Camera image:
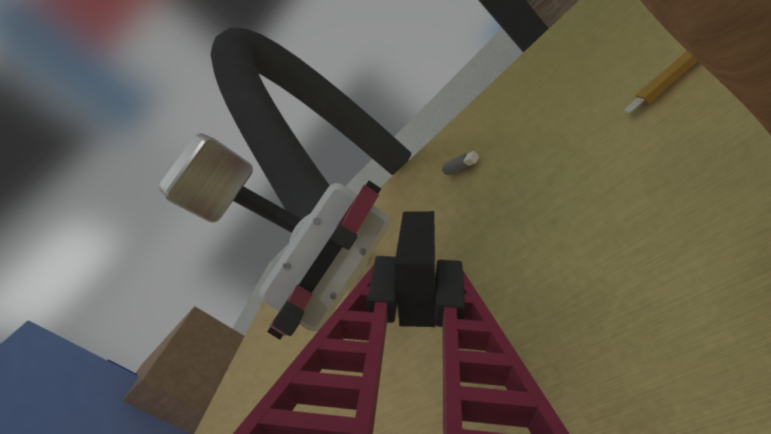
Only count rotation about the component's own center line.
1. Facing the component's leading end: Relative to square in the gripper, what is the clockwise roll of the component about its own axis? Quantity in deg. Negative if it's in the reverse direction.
4
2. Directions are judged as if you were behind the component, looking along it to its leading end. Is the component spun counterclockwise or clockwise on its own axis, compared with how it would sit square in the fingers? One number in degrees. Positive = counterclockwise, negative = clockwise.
4
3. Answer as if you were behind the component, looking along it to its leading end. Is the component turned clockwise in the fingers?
No
